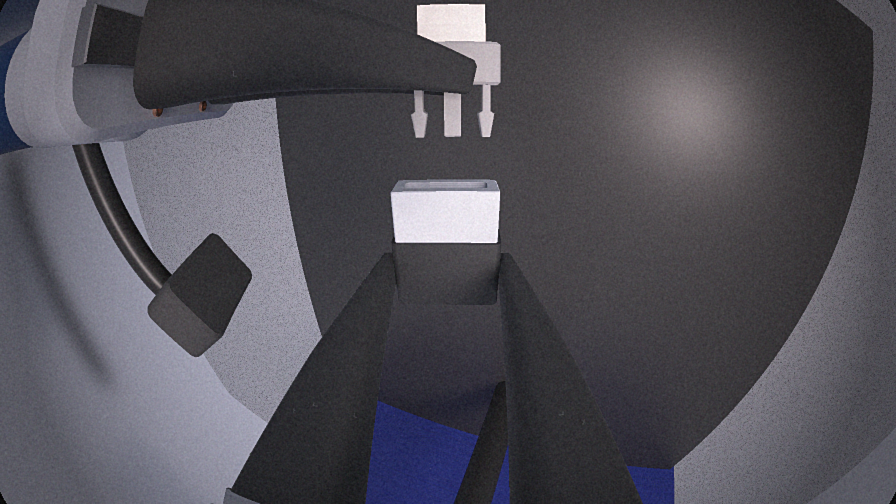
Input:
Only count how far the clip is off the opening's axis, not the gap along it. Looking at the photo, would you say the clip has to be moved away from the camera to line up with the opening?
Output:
No
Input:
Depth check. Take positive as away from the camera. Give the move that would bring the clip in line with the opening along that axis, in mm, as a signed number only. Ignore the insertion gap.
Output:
-3.9
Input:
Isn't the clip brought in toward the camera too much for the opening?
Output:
No
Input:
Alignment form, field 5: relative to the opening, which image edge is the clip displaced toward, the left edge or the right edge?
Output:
Right edge
